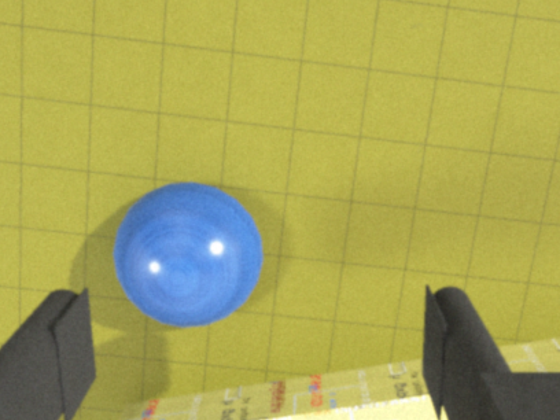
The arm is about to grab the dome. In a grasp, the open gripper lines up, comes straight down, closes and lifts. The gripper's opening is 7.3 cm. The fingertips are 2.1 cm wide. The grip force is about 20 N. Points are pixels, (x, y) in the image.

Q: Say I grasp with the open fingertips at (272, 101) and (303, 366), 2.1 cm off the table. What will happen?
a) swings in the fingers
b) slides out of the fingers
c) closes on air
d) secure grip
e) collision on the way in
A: c
